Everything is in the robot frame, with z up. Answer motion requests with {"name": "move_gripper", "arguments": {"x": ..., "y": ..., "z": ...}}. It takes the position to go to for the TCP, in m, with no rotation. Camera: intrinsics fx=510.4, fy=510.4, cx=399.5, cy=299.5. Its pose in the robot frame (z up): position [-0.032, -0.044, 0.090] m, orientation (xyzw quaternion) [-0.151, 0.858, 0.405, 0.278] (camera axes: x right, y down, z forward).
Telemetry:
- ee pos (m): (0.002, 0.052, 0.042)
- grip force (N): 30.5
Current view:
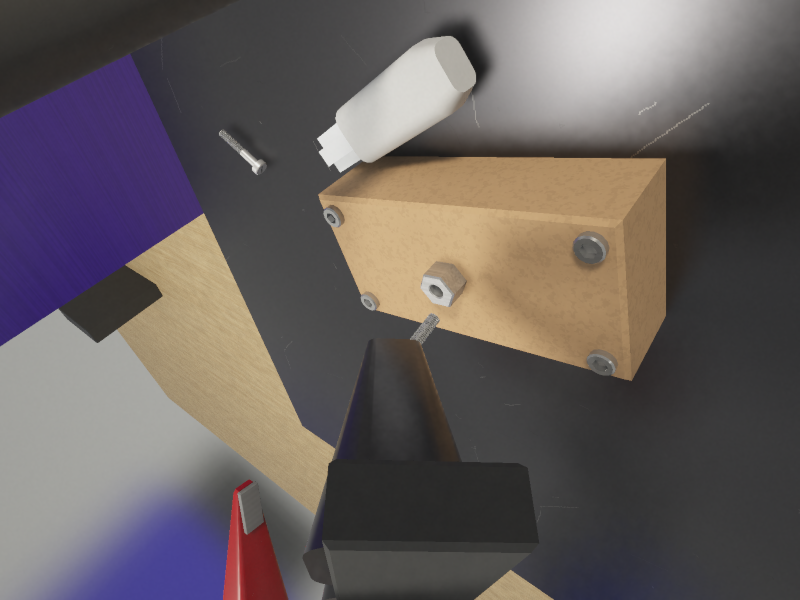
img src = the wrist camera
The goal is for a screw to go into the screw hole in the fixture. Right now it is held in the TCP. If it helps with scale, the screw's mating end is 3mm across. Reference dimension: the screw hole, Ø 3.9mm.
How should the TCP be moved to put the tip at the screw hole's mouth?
{"name": "move_gripper", "arguments": {"x": 0.007, "y": 0.054, "z": 0.034}}
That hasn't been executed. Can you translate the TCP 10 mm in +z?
{"name": "move_gripper", "arguments": {"x": 0.002, "y": 0.052, "z": 0.052}}
